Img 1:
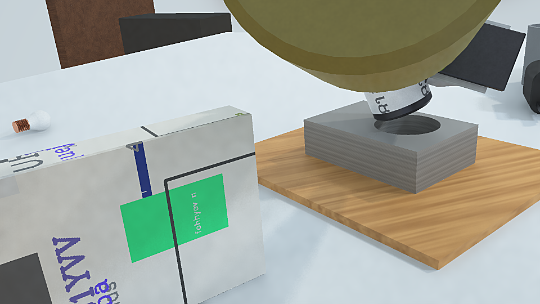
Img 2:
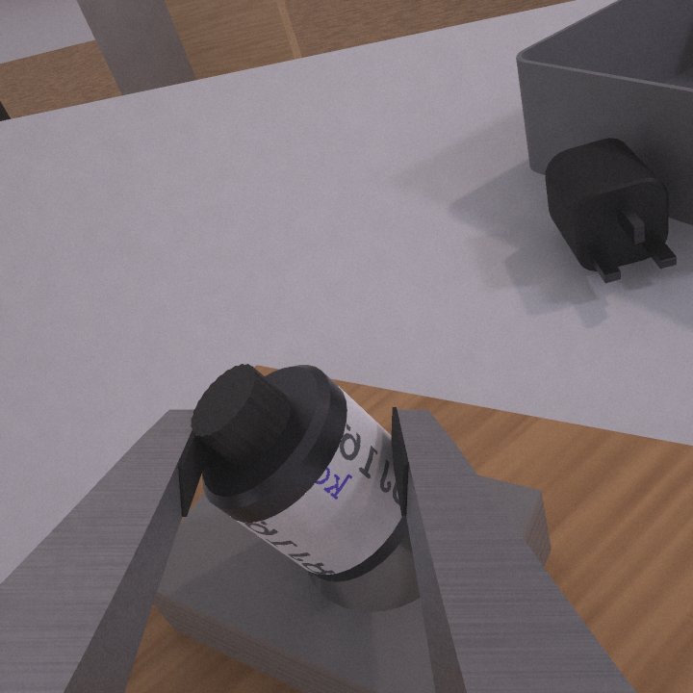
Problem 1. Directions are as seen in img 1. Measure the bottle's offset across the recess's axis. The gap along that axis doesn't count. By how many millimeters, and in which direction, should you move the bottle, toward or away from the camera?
1.8 mm toward the camera
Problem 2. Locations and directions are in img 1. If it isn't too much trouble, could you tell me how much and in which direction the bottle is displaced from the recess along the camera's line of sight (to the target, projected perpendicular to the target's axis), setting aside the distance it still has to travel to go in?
1.8 mm away from the camera
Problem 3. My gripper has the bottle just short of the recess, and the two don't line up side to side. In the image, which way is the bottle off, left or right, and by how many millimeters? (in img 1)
Left, 2.3 mm
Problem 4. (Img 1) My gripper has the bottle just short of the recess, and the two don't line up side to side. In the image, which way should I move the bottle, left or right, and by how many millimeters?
Right, 2.3 mm
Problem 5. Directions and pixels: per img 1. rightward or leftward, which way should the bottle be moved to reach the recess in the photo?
rightward
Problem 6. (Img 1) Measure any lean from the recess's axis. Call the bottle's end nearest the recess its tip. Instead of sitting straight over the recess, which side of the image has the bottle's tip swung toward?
Right
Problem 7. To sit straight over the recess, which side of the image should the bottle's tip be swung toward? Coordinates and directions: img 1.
Left
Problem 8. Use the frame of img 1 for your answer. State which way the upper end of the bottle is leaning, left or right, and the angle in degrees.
Left, 22 degrees
